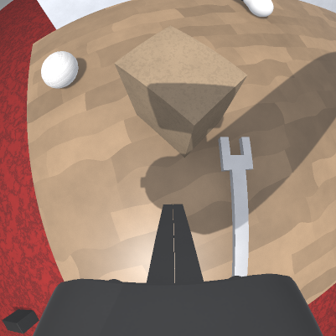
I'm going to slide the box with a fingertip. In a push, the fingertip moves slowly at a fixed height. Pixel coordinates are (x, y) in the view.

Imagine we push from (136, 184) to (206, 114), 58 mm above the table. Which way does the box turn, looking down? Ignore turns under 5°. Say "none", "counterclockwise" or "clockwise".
counterclockwise
